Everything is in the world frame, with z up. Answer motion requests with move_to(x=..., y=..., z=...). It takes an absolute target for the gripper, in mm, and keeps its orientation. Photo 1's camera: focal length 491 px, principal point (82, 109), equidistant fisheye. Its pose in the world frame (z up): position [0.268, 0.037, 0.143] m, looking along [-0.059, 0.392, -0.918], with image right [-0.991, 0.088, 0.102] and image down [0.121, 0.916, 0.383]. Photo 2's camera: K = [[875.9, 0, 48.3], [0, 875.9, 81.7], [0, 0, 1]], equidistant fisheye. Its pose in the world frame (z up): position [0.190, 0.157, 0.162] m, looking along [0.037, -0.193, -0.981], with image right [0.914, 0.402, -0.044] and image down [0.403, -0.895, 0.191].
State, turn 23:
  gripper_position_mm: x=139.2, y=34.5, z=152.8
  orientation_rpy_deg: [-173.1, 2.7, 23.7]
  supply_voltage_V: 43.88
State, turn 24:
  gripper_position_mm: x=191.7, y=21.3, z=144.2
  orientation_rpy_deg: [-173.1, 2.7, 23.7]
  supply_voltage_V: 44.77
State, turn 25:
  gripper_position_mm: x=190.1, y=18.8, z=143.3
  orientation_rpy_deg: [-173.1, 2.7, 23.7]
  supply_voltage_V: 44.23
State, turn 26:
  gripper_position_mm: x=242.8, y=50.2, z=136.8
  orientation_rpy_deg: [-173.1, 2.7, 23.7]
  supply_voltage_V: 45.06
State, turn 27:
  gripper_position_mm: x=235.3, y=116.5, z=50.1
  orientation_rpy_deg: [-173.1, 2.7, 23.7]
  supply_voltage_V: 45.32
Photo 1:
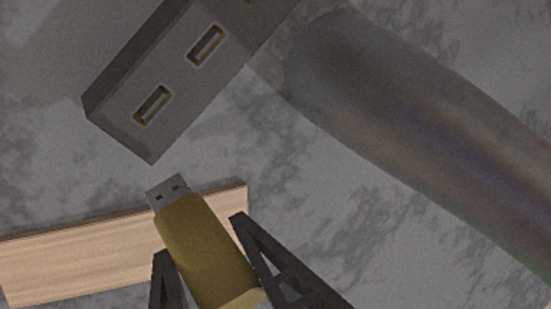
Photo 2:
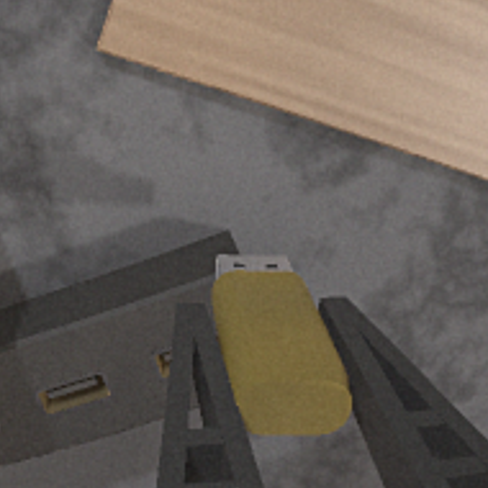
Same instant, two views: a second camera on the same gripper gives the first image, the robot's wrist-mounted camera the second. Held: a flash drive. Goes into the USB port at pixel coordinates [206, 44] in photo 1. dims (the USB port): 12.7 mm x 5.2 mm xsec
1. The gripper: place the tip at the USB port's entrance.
move_to(x=220.0, y=77.4, z=42.4)

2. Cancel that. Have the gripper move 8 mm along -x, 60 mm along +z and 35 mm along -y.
move_to(x=227.3, y=81.5, z=110.1)
